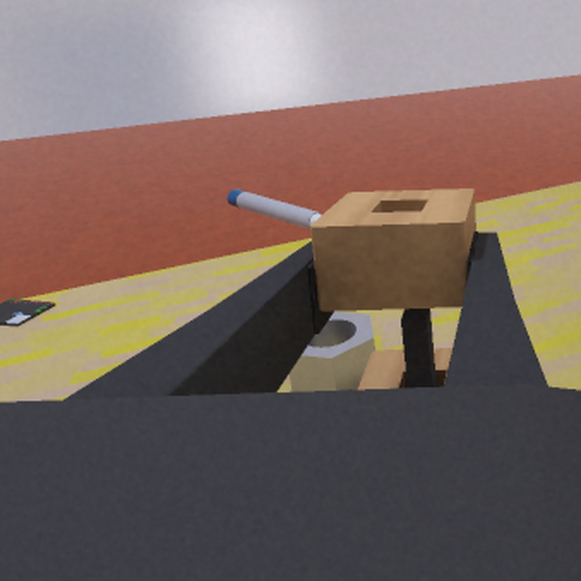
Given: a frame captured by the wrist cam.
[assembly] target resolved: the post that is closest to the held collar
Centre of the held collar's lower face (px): [406, 282]
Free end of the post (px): [415, 309]
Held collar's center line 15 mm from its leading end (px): [402, 227]
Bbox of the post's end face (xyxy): [404, 304, 425, 314]
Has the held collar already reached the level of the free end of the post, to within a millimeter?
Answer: No
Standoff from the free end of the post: 9.6 mm
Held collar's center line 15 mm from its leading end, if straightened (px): [401, 229]
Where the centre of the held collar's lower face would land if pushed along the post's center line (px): [409, 314]
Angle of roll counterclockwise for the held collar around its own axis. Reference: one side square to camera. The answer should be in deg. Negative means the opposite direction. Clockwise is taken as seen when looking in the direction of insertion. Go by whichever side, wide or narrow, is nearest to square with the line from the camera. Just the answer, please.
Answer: -11
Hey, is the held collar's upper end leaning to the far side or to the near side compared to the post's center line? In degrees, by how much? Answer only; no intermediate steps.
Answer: 6° to the far side
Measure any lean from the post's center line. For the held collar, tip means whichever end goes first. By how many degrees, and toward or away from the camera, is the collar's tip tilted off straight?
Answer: 6 degrees, toward the camera.
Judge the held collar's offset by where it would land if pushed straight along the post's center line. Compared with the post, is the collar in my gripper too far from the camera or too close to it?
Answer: It's too close to the camera.
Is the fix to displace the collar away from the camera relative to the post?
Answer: Yes
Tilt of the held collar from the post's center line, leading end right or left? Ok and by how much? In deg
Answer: 1° left
